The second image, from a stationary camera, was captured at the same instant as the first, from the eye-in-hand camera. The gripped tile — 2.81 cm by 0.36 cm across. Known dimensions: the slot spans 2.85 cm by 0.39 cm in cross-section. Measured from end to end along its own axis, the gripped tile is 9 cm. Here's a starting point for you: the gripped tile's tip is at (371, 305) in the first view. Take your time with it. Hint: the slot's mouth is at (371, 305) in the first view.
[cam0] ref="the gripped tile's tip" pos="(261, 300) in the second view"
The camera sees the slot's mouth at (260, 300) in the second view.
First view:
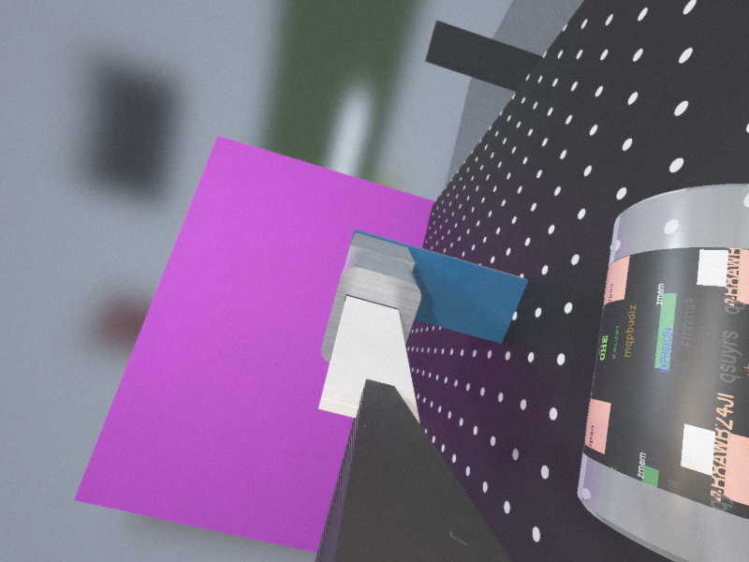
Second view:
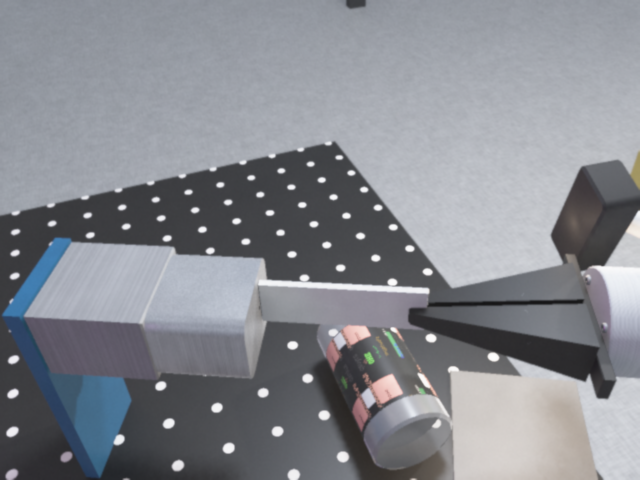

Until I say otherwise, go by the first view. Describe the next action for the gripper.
It's lined up and straight, so guide it straight in.
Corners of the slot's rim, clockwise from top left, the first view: (346, 295), (398, 309), (396, 316), (344, 301)
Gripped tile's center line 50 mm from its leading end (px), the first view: (370, 349)
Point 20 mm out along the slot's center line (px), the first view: (371, 320)
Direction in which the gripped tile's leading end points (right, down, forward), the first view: [0.00, -0.27, 0.96]
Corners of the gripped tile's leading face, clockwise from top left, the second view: (259, 280), (263, 316), (262, 320), (258, 284)
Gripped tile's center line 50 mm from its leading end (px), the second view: (351, 305)
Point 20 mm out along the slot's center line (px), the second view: (296, 302)
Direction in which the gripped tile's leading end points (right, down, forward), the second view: [-0.99, -0.04, 0.10]
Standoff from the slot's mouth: 0.01 cm
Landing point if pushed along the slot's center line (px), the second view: (260, 300)
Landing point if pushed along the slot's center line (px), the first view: (371, 305)

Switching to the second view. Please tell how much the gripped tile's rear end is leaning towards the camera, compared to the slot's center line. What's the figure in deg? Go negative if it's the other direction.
0
